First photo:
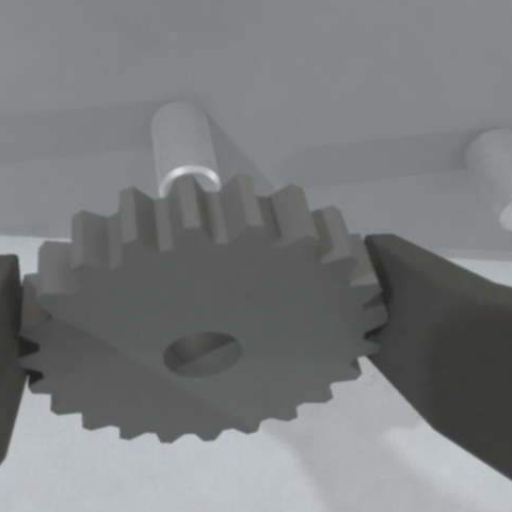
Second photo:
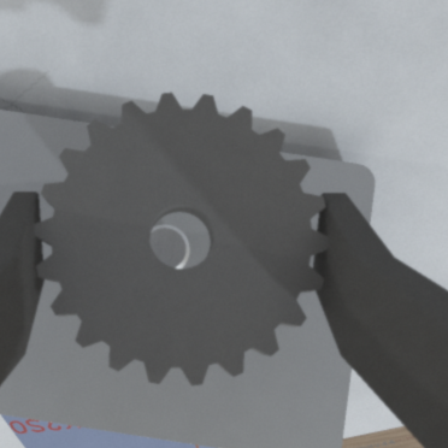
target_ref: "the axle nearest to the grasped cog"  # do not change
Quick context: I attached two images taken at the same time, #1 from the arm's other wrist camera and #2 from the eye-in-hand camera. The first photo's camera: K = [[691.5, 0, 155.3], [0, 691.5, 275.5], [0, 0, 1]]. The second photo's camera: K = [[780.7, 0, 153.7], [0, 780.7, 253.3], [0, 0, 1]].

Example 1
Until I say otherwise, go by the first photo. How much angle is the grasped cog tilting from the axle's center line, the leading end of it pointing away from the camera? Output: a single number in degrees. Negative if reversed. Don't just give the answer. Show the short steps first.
If it were straight, the grasped cog would be seen about 52° from end-on
It's seen about 52° from end-on
Its back end leans 52 - 52 = 0°
Final answer: 0
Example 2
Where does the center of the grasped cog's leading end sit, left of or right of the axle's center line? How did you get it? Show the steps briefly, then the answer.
Leading end at (195, 305), axle at (190, 192)
Gap along the axis ≈ 28.9 mm
Pushed straight on, it lands at (177, 187)
Its miss has a component of 11.6 px left
Scale that way ≈ 5.25 px/mm
Offset = 11.6 / 5.25 = 2.2 mm
Final answer: left
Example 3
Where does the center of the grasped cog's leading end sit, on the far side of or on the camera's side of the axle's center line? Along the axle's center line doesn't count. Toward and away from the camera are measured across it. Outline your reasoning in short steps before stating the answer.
Leading end at (195, 305), axle at (190, 192)
Gap along the axis ≈ 28.9 mm
Pushed straight on, it lands at (177, 187)
Its miss has a component of 7.6 px towards the camera
Scale that way ≈ 3.9 px/mm
Offset = 7.6 / 3.9 = 1.9 mm
Final answer: camera's side
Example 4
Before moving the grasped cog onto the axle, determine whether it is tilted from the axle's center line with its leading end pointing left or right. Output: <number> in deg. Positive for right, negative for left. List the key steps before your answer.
Leading end at (195, 305)
10 mm back along its center line: (202, 356)
If it were straight, that would be at (202, 356)
The difference has a component of 0.0 px left
At about 6.54 px/mm, that's 0.0 / 6.54 = 0.0 mm
Its back end leans asin(0.0 / 10) = 0° that way
Final answer: 0
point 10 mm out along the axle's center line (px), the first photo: (196, 229)
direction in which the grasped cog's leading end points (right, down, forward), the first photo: [-0.08, -0.75, 0.66]
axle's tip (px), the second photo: (164, 249)
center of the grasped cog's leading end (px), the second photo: (179, 242)
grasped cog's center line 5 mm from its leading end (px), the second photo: (180, 239)
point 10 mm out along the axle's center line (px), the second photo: (165, 244)
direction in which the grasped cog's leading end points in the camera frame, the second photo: [-0.01, 0.10, 1.00]
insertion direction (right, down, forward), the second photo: [-0.01, 0.10, 1.00]
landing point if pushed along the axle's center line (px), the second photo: (175, 255)
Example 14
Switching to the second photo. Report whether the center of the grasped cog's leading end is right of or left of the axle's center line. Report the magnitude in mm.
right, 2.5 mm
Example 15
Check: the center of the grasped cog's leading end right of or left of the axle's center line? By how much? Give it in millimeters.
right, 2.5 mm
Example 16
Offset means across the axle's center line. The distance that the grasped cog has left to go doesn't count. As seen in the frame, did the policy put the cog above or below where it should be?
Below
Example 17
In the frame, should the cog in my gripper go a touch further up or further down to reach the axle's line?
up
